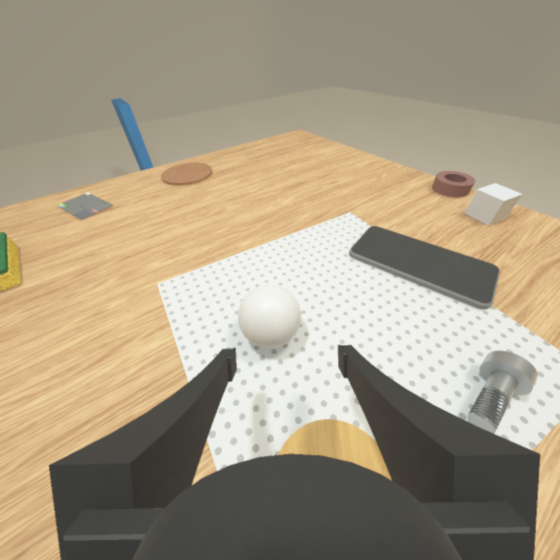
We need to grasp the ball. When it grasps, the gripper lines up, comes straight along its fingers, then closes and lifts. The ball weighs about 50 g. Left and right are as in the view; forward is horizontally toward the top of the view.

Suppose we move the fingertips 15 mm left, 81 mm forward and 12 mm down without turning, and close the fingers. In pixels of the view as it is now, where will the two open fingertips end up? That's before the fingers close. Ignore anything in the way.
(232, 280) and (304, 278)

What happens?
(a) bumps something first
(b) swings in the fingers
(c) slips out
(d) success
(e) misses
c
